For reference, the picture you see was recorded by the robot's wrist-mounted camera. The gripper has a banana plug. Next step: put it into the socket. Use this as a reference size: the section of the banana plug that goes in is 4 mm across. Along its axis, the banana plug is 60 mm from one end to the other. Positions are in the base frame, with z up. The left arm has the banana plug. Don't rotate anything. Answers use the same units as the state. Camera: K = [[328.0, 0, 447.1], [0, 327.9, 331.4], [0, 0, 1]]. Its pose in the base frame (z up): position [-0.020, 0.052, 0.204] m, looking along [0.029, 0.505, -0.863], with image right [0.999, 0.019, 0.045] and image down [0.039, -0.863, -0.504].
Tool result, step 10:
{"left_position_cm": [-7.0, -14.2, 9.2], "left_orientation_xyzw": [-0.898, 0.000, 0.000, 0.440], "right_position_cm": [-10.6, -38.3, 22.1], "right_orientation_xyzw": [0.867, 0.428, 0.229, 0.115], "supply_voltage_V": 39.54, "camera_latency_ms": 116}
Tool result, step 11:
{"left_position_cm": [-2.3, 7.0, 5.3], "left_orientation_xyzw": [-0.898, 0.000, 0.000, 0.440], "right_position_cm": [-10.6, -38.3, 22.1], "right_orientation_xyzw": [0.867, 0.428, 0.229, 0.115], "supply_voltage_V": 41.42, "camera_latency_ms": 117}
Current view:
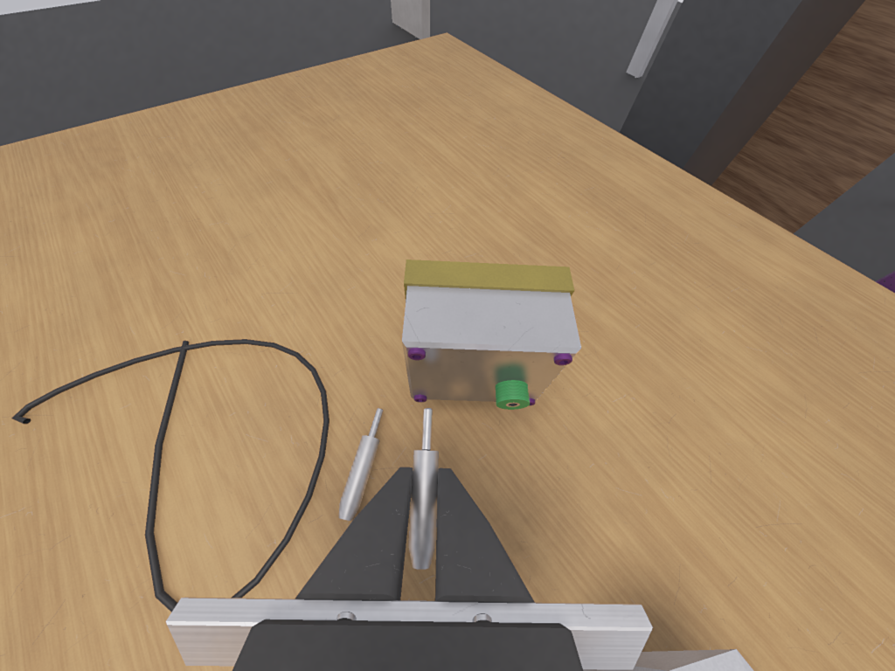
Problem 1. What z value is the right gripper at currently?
22.1
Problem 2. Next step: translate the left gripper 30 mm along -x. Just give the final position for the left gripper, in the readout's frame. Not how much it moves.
[-5.3, 7.0, 5.3]
